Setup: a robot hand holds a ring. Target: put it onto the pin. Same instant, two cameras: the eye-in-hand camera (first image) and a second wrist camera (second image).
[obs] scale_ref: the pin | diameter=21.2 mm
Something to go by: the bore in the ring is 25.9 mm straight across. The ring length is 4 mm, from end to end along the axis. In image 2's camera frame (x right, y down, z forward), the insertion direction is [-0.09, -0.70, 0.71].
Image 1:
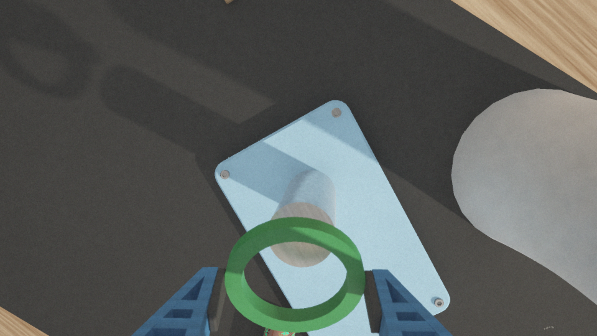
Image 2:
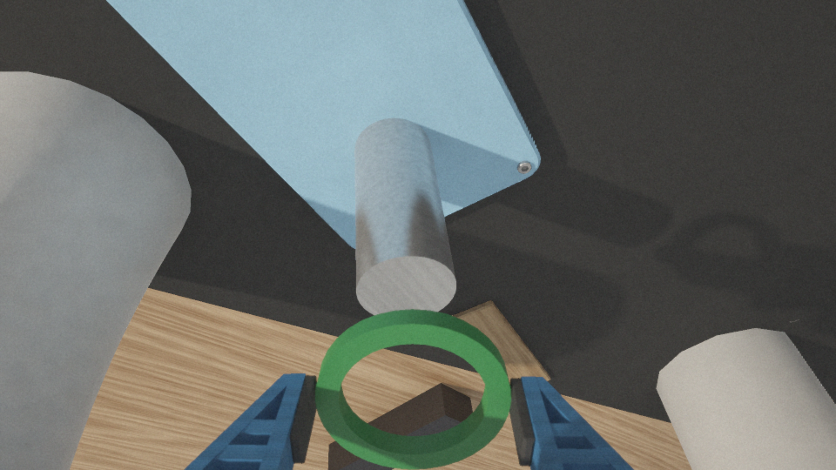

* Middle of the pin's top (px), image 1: [301, 235]
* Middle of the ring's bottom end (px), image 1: [295, 271]
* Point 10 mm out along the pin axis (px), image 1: [298, 248]
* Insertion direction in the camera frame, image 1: [0.09, -0.19, 0.98]
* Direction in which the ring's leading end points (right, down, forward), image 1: [0.00, -0.47, 0.88]
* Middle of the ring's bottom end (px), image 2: [413, 385]
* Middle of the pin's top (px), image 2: [406, 290]
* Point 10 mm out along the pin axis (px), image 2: [410, 329]
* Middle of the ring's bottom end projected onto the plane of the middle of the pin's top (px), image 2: [404, 287]
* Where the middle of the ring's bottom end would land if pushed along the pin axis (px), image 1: [302, 238]
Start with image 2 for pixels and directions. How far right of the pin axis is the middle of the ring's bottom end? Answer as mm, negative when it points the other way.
0
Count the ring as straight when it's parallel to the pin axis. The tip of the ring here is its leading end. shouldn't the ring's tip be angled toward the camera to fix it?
yes
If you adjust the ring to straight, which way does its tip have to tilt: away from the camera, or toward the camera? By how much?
Toward the camera, 17 degrees
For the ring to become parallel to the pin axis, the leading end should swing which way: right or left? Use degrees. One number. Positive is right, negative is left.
-4
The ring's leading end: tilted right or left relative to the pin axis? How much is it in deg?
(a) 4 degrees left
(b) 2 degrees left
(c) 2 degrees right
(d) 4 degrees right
d
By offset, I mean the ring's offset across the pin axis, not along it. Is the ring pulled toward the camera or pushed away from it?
pulled
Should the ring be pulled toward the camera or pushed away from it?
pushed
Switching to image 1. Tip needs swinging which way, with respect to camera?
Away from the camera.
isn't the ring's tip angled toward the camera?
yes
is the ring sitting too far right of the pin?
yes
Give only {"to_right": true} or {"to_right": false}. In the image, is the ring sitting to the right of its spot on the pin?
{"to_right": true}
